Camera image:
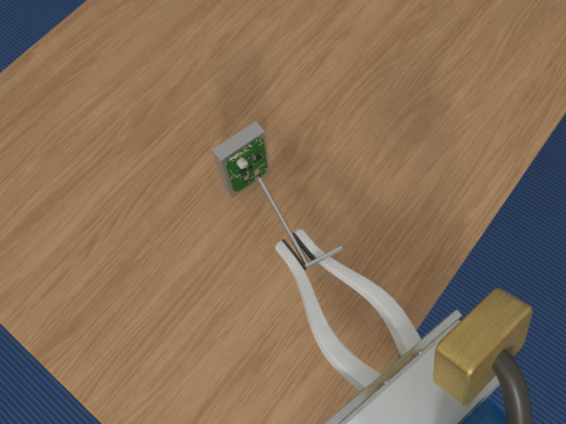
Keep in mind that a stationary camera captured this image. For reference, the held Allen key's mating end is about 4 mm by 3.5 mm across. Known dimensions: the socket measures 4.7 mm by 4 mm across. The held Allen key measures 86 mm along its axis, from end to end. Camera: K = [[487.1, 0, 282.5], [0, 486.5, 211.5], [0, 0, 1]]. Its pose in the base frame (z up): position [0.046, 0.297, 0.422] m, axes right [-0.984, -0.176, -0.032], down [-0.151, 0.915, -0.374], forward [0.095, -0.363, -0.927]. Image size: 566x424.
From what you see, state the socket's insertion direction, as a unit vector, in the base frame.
[0.73, -0.68, 0.00]
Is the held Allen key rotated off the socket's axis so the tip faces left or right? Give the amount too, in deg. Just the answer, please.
Right, 9.3 deg
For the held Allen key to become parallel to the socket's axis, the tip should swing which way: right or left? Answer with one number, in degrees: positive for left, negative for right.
9.3
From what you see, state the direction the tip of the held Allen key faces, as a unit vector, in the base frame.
[0.61, -0.79, -0.03]
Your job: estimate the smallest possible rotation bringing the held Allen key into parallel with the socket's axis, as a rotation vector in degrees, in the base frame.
[-1, -1, 10]
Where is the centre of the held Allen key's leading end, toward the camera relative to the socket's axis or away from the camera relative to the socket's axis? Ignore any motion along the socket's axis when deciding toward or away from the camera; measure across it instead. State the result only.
Toward
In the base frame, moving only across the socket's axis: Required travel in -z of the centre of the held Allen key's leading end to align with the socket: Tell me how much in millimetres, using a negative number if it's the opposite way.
7
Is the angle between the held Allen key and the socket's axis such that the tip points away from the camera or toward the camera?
Away
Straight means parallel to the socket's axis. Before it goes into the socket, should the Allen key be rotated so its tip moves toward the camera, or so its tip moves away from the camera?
It should be rotated so its tip moves toward the camera.
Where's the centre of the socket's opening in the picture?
[244, 165]
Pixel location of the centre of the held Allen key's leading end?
[259, 178]
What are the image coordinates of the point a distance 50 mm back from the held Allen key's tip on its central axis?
[287, 228]
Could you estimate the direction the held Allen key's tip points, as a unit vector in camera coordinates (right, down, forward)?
[-0.46, -0.81, 0.37]
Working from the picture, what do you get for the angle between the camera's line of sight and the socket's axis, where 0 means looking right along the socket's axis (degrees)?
64.5 deg
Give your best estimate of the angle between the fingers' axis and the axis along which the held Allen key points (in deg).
10.1 deg
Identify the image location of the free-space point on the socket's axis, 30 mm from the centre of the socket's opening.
[265, 190]
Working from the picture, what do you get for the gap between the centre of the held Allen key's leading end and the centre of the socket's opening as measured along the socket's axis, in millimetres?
21 mm
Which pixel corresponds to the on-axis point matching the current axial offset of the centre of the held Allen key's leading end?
[258, 183]
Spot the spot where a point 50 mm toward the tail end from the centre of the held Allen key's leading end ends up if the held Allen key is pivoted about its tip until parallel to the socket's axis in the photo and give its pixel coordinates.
[296, 223]
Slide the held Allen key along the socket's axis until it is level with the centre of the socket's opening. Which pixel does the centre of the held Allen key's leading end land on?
[244, 160]
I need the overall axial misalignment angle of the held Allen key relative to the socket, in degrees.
10.1 deg
